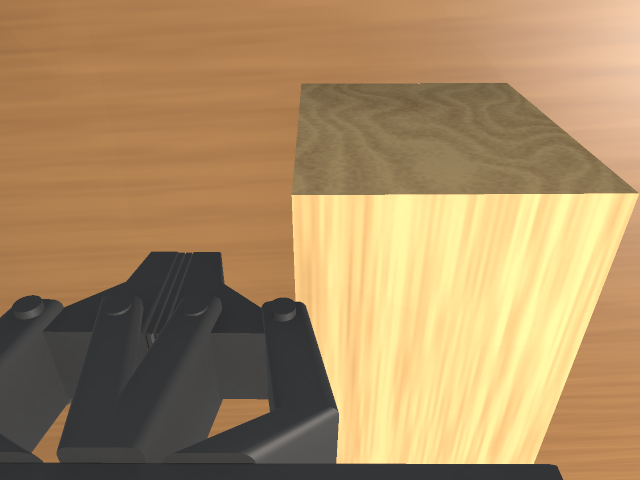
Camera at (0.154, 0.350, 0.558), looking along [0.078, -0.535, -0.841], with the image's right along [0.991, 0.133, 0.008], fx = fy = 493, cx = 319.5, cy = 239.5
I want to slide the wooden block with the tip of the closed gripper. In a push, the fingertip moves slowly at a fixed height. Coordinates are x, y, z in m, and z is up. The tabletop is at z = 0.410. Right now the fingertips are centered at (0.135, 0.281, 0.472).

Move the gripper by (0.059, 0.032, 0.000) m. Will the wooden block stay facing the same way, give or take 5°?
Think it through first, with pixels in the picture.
The push goes from (190, 283) to (501, 184).
In the picture, it goes mostly right.
The center of mass is at (409, 270). Projected to the push's height, it's at (427, 337).
The push's line passes above the center of mass.
Pushing right, above the center of mass, turns it clockwise.
Answer: No

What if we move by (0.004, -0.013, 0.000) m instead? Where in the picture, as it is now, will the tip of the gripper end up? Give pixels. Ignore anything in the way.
(209, 330)

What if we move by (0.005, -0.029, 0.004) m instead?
(210, 389)

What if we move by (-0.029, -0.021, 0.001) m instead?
(65, 343)

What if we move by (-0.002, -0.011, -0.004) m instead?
(185, 309)
